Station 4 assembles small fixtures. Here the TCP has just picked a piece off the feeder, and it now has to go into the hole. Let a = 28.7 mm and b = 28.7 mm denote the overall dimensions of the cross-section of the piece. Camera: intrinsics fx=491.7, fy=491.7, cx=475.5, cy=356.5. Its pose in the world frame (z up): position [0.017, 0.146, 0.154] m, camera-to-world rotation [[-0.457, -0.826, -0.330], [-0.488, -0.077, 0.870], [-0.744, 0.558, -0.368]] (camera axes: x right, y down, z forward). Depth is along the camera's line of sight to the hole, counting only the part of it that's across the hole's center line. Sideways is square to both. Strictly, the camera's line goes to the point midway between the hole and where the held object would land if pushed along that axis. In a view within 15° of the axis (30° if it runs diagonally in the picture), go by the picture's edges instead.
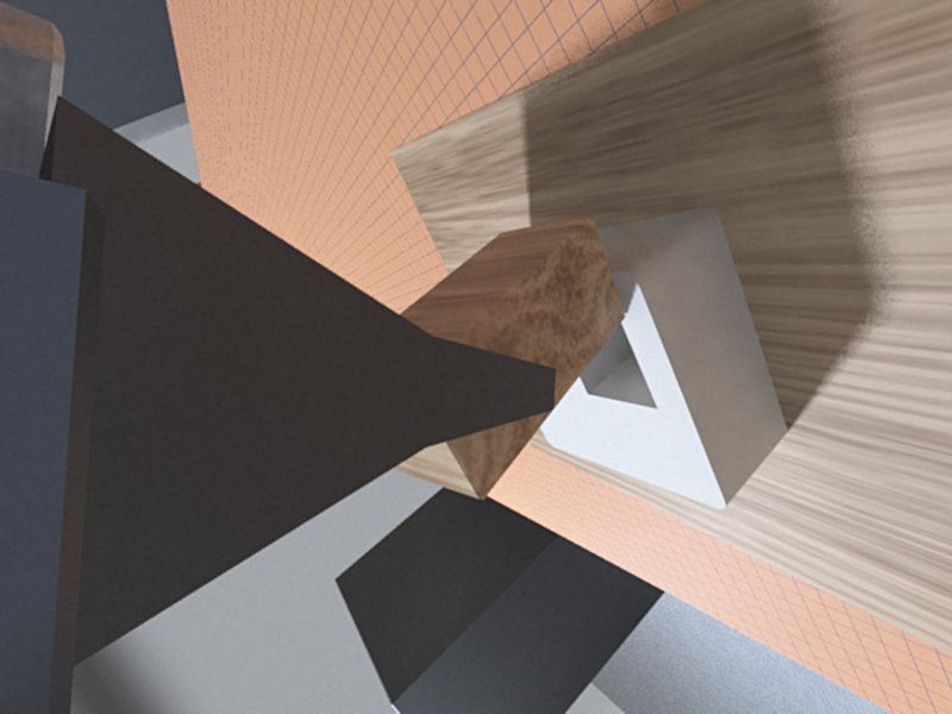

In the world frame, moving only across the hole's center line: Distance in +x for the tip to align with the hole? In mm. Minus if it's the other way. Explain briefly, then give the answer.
Move down in the image ≈ 26.9 mm, along [-0.90, -0.43, 0.00]
Move away from the camera ≈ 18.4 mm, along [-0.43, 0.90, 0.00]
x: 26.9 × -0.9 + 18.4 × -0.43 = -32.1 mm
Answer: -32.1
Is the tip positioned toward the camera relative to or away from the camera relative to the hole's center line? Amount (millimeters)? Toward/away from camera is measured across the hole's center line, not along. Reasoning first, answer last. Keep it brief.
Tip at (562, 272), hole at (602, 362)
Gap along the axis ≈ 3.6 mm
Pushed straight in, it lands at (571, 266)
Its miss has a component of 37.5 px toward the camera
Scale that way ≈ 2.03 px/mm
Offset = 37.5 / 2.03 = 18.5 mm
Answer: Toward, 18.5 mm
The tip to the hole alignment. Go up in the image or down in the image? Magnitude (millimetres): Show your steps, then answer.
Tip at (562, 272), hole at (602, 362)
Gap along the axis ≈ 3.6 mm
Pushed straight in, it lands at (571, 266)
Its miss has a component of 94.6 px up in the image
Scale that way ≈ 3.52 px/mm
Offset = 94.6 / 3.52 = 26.9 mm
Answer: Down, 26.9 mm
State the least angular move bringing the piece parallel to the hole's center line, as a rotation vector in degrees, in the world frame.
[-14, 2, 0]
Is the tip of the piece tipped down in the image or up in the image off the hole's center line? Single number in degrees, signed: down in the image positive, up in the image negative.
-8
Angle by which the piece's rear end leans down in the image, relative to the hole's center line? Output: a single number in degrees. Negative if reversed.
8
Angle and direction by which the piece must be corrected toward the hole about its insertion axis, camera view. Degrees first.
6° counterclockwise
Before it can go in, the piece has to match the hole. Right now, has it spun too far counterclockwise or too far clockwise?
clockwise
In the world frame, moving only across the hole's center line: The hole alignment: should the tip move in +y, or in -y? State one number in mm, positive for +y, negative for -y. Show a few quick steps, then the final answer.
Move down in the image ≈ 26.9 mm, along [-0.90, -0.43, 0.00]
Move away from the camera ≈ 18.4 mm, along [-0.43, 0.90, 0.00]
y: 26.9 × -0.43 + 18.4 × 0.9 = 5.0 mm
Answer: 5.0
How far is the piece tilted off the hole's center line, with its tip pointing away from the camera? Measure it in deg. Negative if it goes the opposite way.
11
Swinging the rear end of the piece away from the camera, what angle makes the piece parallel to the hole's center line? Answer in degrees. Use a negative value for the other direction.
11
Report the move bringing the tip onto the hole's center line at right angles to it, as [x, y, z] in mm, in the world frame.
[-32.2, 5.0, 0.0]
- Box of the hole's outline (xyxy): [552, 320, 658, 409]
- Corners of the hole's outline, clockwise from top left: (552, 320), (621, 322), (658, 409), (587, 394)
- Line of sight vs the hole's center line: 58°
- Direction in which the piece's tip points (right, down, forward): [0.59, -0.59, 0.55]
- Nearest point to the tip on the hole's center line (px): (594, 369)
